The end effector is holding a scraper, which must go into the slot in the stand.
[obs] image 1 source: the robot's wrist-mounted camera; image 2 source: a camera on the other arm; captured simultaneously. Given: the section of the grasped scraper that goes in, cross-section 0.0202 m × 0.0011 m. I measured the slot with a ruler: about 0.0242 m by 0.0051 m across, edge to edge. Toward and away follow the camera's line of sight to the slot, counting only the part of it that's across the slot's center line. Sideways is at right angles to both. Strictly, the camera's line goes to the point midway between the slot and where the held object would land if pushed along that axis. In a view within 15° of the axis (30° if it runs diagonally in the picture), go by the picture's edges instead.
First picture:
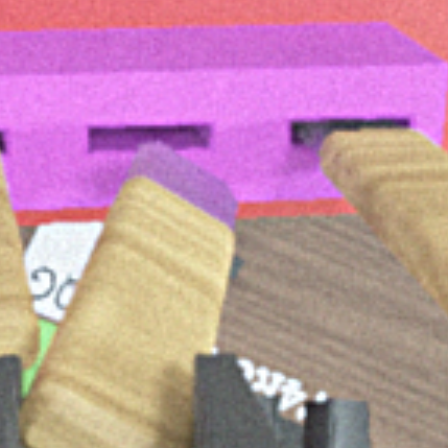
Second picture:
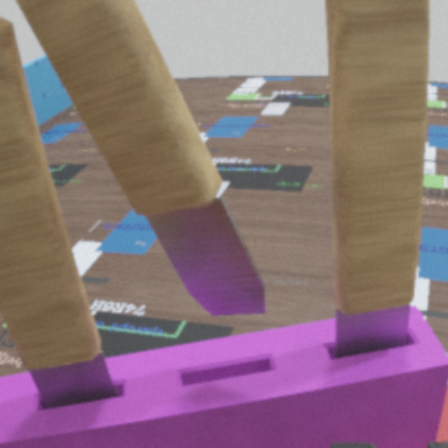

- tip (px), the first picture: (192, 163)
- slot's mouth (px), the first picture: (149, 139)
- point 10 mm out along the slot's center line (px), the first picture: (158, 154)
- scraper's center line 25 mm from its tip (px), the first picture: (178, 206)
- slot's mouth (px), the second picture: (225, 369)
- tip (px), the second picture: (238, 314)
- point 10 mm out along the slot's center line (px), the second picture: (221, 340)
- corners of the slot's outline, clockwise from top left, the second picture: (179, 371), (269, 355), (272, 367), (181, 384)
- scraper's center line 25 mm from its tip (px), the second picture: (196, 232)
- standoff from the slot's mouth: 17 mm
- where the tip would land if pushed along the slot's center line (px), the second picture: (244, 365)
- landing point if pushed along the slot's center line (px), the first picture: (176, 137)
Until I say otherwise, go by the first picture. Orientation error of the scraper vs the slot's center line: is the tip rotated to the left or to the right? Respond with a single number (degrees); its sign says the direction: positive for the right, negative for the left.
14
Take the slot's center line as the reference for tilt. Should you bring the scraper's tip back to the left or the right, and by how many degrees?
The left, 14°
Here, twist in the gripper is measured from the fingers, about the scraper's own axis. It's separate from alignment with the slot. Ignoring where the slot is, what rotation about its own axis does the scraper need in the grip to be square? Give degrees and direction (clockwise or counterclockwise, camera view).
31° counterclockwise
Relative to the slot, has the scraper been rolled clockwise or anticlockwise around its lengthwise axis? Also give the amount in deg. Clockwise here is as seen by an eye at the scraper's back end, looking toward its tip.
30° clockwise
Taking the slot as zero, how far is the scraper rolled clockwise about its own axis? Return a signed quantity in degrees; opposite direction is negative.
30
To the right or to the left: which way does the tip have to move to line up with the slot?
left
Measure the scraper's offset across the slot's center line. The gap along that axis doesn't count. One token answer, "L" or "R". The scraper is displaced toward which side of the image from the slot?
R
